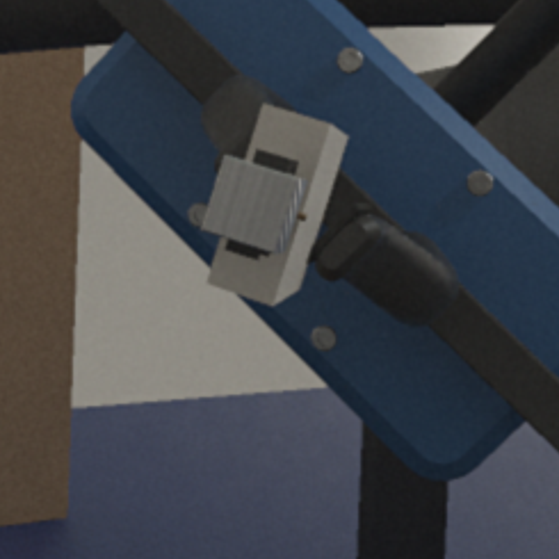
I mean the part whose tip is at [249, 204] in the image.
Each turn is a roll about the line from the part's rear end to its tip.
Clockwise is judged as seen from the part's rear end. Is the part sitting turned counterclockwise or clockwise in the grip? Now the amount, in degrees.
Clockwise, 27°
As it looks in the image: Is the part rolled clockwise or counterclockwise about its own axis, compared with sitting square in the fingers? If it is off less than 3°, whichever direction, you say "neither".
Counterclockwise
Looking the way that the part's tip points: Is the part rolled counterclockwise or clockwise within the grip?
Clockwise
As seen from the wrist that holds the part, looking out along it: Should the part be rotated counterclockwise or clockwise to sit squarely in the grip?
Counterclockwise
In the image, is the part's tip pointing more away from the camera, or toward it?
Toward
